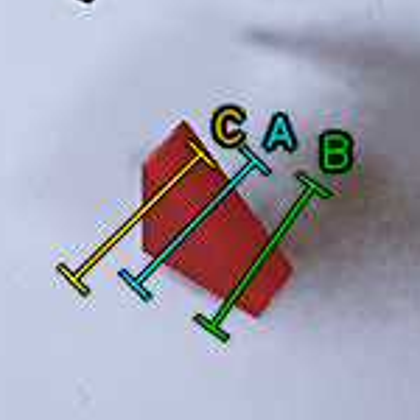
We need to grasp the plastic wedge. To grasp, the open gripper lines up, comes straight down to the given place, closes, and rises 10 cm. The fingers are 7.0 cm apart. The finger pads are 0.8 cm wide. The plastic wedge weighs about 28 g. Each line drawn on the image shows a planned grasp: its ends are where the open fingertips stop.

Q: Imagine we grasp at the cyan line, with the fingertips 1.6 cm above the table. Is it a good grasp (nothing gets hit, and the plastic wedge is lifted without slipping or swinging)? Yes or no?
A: Yes
